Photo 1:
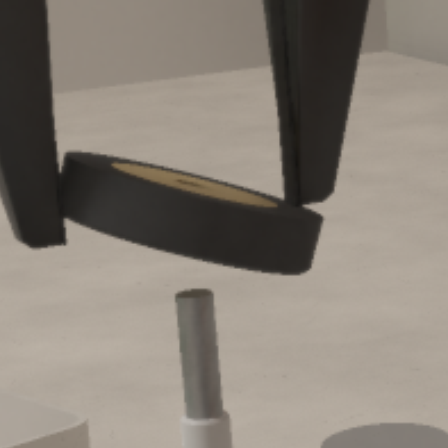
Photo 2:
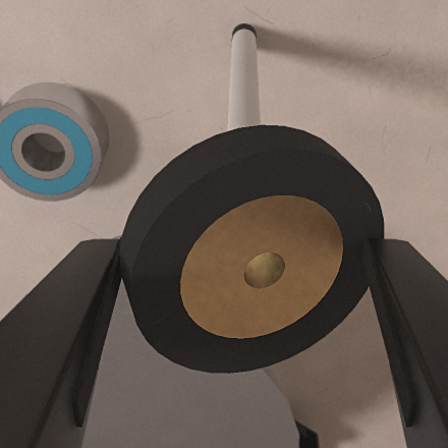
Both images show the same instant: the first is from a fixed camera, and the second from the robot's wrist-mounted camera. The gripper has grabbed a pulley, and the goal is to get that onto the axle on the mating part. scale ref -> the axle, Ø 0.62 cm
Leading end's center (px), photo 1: (180, 240)
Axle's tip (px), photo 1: (194, 293)
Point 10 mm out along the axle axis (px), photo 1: (188, 233)
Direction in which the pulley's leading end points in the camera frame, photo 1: [-0.24, 0.96, 0.15]
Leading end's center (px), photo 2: (244, 238)
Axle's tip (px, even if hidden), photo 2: (244, 234)
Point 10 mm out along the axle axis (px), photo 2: (244, 266)
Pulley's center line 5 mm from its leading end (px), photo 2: (255, 255)
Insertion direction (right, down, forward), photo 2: [0.00, -0.47, 0.88]
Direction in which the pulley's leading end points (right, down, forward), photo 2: [-0.34, -0.47, 0.82]
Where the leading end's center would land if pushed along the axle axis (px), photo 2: (244, 213)
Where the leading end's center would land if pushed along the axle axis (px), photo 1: (185, 288)
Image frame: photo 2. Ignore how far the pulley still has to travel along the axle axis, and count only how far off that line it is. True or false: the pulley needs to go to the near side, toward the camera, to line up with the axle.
False
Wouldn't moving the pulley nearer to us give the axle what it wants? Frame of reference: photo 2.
No
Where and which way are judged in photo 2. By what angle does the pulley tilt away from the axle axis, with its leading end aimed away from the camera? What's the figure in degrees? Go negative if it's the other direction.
-2
